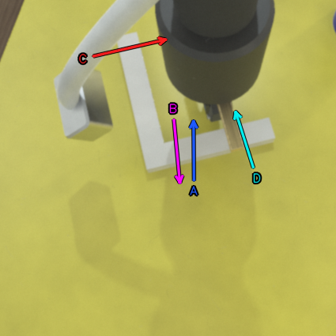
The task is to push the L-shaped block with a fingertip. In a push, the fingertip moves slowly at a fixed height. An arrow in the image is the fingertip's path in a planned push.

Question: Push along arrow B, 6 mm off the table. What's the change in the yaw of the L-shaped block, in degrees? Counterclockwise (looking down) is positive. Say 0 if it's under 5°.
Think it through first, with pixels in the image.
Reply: The push goes from (173, 119) to (179, 182).
In the image, it goes mostly down.
The center of mass is at (174, 117).
The push's line passes through the center of mass.
Pushing down, through the center of mass, slides it with almost no turn.
Answer: 0
